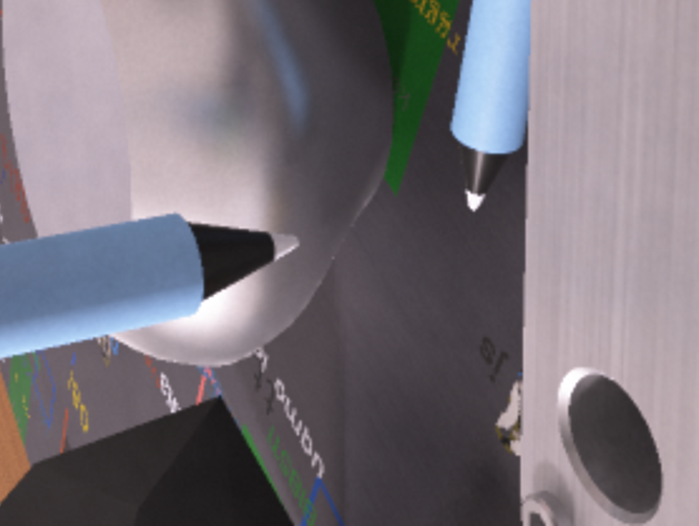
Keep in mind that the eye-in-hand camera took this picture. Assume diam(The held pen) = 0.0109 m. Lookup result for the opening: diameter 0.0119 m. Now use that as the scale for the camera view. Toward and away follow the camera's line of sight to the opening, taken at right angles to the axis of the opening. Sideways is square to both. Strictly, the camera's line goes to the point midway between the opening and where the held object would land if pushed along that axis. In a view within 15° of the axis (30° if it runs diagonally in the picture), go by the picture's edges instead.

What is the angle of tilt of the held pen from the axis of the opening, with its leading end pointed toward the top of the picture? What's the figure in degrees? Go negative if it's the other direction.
-1

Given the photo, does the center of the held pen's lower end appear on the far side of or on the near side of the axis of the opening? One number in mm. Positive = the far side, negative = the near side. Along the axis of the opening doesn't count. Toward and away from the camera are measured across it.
28.4

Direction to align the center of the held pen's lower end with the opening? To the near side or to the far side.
Near side

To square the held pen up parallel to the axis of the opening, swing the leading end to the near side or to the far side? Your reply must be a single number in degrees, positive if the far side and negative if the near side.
-1
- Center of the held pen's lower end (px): (296, 241)
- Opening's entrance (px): (607, 444)
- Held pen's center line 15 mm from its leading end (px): (173, 265)
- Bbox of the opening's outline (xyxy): [562, 376, 656, 516]
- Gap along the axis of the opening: 10.7 mm
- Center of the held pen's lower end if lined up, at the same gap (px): (508, 478)
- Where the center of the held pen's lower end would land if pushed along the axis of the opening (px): (378, 222)
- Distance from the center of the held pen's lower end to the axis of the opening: 38.4 mm
